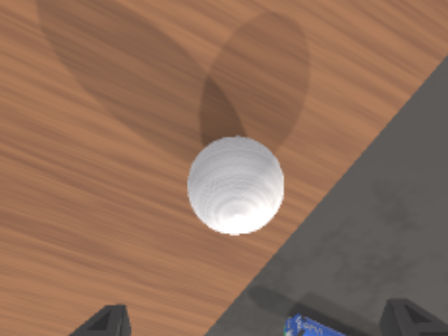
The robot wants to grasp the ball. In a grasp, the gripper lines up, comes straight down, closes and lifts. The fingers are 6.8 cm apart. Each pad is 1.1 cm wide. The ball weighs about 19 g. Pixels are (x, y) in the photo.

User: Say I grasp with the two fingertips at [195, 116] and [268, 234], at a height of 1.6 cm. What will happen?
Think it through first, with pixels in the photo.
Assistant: Way in: clear.
The fingers overlap it by 2.3 cm from their tips.
Width at the pads: 3.9 cm
Once gripped, the pads press on it head-on.
Weight: about 19 g
Center of mass: [235, 186], 0.1 cm horizontally from the middle of where it's gripped
The pads can hold that.
Answer: It's held firmly, and lifts cleanly.
